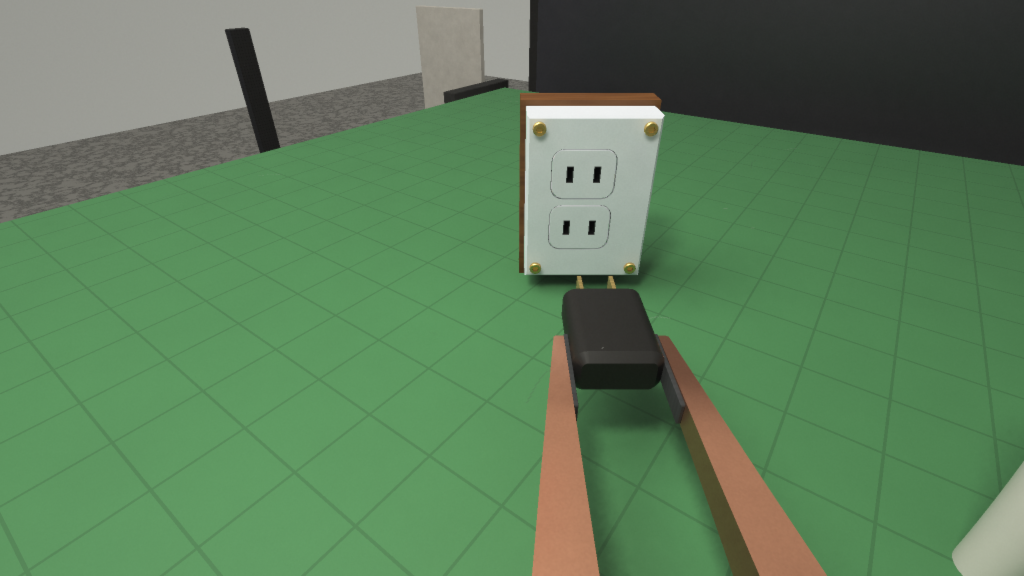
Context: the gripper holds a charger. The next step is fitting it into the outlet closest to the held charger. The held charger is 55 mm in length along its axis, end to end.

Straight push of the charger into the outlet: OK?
Yes. It's lined up and straight, so guide it straight in.
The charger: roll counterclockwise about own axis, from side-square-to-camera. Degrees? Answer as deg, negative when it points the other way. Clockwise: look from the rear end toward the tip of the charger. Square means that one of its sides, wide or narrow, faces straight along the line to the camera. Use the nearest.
-17
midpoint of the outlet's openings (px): [579, 227]
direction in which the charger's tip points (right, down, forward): [0.00, -0.55, 0.84]
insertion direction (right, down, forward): [0.00, -0.55, 0.84]
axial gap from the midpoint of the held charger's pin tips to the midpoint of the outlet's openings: 50.8 mm
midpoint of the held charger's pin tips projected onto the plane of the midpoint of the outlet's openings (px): [579, 226]
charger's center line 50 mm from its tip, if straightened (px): [615, 364]
